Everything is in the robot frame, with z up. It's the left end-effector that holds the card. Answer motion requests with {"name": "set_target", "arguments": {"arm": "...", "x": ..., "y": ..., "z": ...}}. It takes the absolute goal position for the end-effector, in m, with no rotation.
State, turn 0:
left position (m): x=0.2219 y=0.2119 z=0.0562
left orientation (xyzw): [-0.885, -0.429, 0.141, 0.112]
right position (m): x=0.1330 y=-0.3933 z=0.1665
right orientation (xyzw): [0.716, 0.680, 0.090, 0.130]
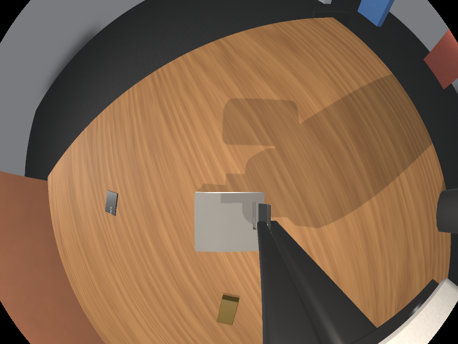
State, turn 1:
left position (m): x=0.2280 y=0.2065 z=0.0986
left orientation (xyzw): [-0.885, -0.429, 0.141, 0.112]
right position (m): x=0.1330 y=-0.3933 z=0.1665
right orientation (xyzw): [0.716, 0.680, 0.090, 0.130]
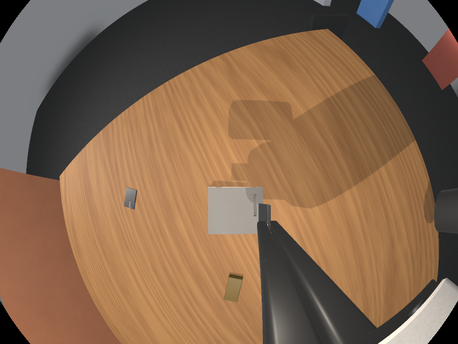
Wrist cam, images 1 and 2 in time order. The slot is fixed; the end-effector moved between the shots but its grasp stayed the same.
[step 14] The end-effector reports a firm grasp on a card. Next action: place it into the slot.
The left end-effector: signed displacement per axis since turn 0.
x=0.0061 y=-0.0054 z=0.0424
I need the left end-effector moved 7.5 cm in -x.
{"name": "set_target", "arguments": {"arm": "left", "x": 0.1530, "y": 0.2065, "z": 0.0986}}
